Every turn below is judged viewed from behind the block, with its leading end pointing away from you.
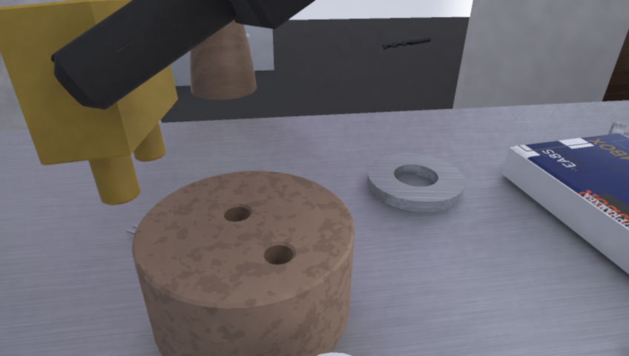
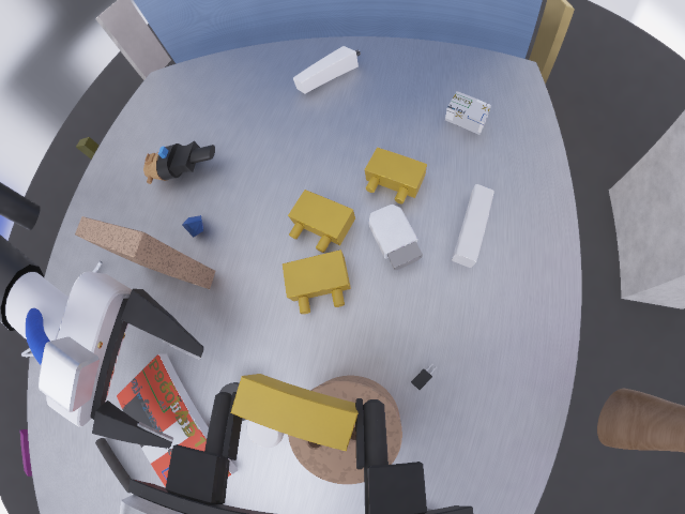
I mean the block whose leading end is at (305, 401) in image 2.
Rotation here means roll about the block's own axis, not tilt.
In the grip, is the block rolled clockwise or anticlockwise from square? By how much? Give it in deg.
Clockwise, 16 degrees
